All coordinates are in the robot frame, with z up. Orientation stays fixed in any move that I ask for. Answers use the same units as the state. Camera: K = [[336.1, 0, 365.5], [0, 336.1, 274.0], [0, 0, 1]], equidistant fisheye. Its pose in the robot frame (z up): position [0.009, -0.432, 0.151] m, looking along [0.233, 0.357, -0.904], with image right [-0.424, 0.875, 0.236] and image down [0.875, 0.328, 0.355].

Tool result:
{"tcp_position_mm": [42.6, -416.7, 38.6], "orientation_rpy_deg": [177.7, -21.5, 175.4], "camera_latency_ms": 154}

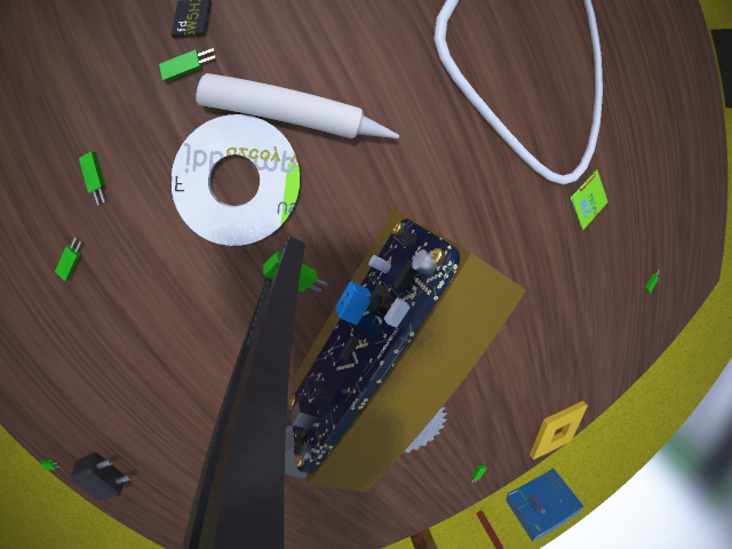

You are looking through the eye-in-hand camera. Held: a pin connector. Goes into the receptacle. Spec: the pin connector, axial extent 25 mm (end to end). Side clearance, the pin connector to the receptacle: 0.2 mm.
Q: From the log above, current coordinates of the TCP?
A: [42.6, -416.7, 38.6]

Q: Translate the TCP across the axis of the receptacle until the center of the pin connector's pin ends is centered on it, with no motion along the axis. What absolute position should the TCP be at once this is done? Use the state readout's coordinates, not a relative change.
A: [43.2, -416.8, 38.0]
